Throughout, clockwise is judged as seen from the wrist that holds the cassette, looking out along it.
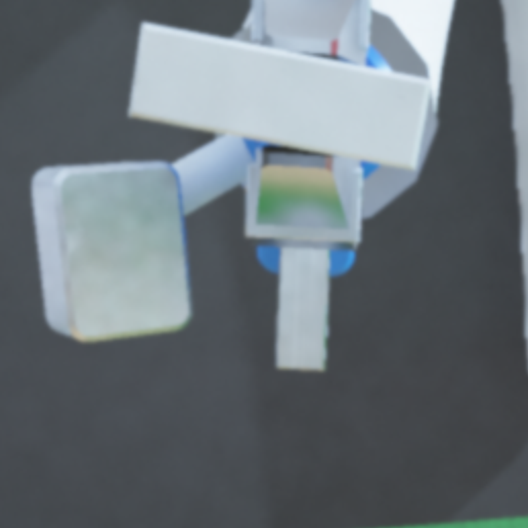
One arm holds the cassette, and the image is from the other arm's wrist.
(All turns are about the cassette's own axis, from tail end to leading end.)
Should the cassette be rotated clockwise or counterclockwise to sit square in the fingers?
clockwise
